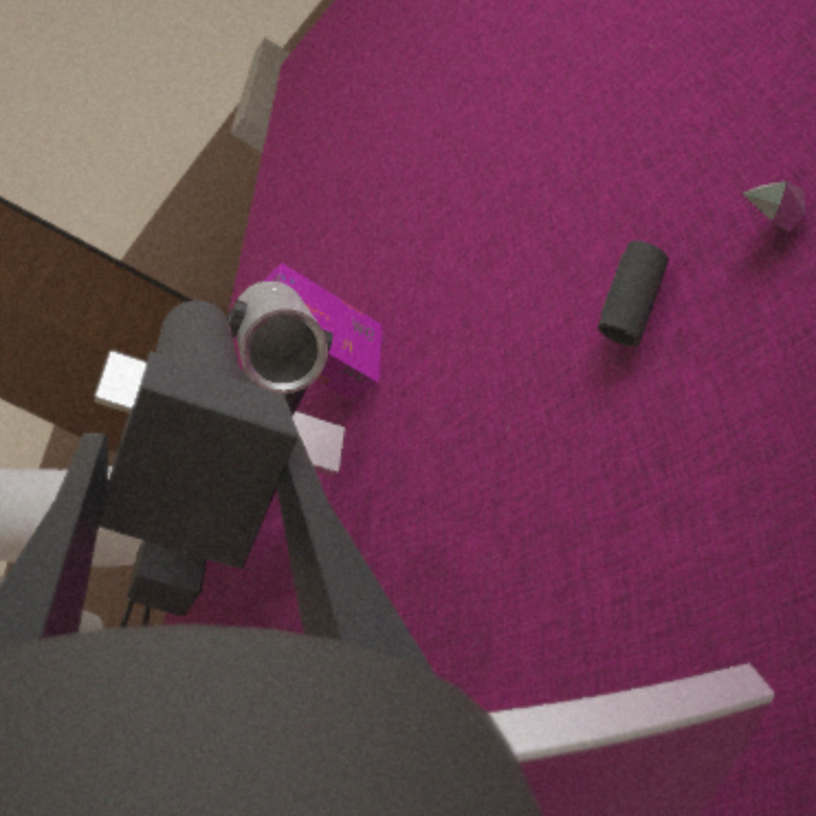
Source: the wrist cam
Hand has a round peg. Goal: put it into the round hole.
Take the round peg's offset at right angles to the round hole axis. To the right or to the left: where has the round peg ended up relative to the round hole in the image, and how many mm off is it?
To the left, 27 mm
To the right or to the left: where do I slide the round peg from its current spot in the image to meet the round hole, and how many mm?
To the right, 27 mm
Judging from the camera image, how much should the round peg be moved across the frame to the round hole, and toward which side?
27 mm toward the right
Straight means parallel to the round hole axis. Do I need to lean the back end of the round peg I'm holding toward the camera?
No.
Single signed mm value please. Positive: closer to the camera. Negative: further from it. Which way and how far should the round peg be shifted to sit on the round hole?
-15
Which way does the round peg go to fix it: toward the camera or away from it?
Away from the camera, 15 mm.
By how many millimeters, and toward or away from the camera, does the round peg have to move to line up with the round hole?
15 mm away from the camera.
